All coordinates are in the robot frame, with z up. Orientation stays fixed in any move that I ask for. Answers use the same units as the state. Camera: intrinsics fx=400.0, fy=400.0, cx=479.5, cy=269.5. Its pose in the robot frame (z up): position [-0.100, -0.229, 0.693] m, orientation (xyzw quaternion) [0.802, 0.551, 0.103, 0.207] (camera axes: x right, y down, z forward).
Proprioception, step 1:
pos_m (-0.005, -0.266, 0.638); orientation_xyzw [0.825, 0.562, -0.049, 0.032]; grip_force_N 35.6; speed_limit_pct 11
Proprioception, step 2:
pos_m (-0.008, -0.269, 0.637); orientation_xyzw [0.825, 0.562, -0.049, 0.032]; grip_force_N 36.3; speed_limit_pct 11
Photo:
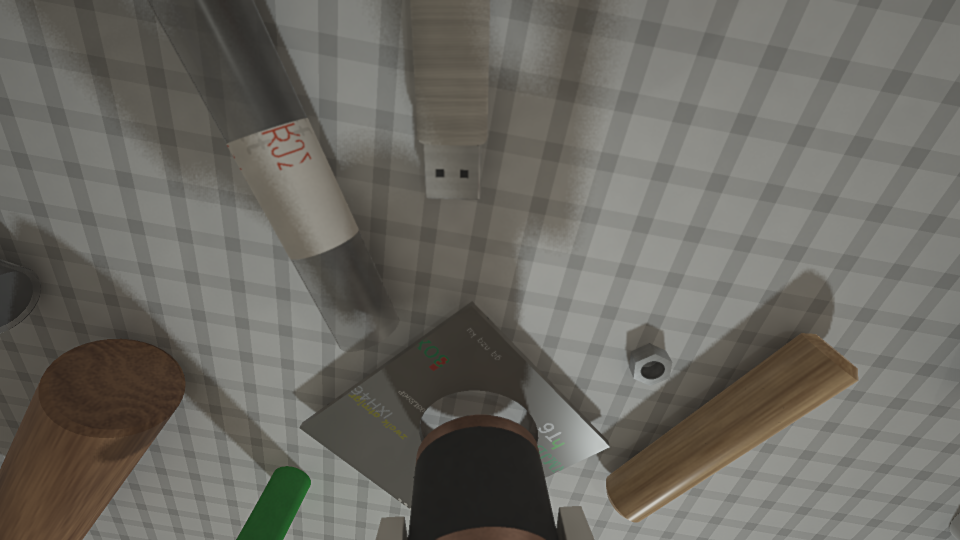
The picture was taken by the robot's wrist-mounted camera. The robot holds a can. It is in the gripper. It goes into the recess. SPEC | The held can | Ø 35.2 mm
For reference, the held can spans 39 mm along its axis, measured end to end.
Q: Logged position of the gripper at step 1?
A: (-0.005, -0.266, 0.638)
